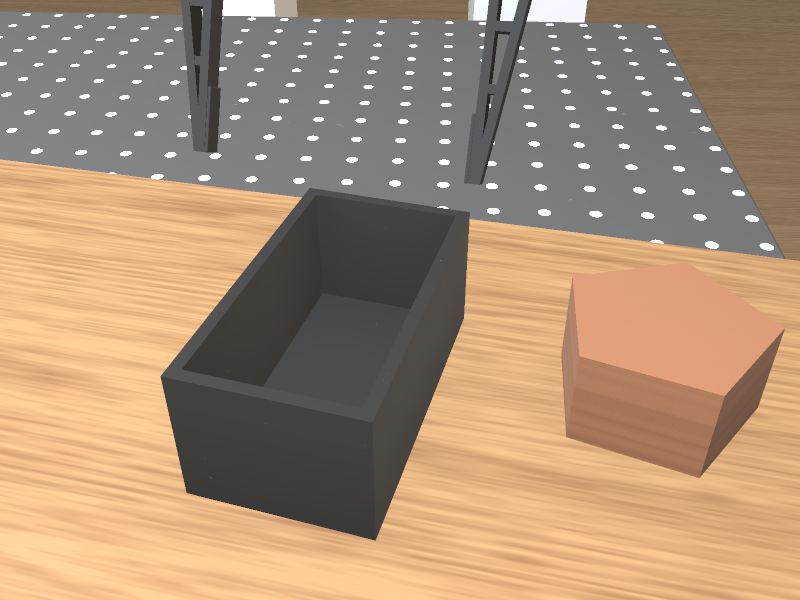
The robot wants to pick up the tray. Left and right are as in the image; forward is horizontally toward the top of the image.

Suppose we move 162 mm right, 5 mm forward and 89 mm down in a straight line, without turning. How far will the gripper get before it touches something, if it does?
About 51 mm
